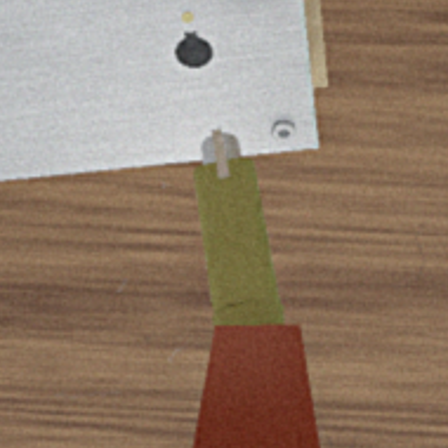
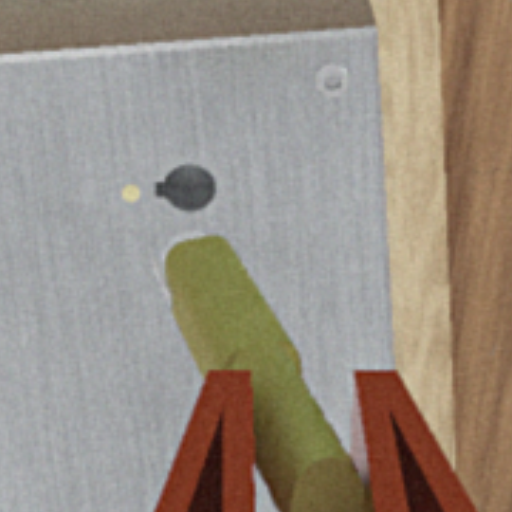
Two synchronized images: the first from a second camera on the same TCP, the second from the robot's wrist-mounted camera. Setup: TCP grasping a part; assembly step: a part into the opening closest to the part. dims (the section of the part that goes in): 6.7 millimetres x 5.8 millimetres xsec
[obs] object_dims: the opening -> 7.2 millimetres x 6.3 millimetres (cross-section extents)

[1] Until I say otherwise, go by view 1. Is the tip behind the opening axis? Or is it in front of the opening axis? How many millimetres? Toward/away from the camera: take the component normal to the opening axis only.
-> Behind, 0.4 mm
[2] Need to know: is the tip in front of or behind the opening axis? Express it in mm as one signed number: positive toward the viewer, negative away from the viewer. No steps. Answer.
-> -0.4
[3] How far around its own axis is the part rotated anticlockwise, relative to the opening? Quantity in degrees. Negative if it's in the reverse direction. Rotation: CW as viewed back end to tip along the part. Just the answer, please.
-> +2
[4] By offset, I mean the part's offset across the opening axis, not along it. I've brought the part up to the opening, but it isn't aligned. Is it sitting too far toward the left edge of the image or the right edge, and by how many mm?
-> The right edge, 4.1 mm
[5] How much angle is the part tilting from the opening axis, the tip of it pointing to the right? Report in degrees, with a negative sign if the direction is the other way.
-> -8
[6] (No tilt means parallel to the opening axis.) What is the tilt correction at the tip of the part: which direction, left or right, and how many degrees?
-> Right, 8°
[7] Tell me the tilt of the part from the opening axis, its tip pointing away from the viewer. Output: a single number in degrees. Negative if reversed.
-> -14
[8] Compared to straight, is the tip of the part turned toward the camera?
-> Yes
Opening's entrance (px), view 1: (194, 52)
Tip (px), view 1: (219, 143)
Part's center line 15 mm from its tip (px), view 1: (234, 229)
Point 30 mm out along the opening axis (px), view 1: (190, 174)
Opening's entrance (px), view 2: (189, 188)
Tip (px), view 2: (189, 257)
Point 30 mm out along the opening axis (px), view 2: (181, 334)
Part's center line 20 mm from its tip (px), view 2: (239, 347)
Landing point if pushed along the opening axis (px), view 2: (194, 156)
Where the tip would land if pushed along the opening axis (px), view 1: (220, 54)
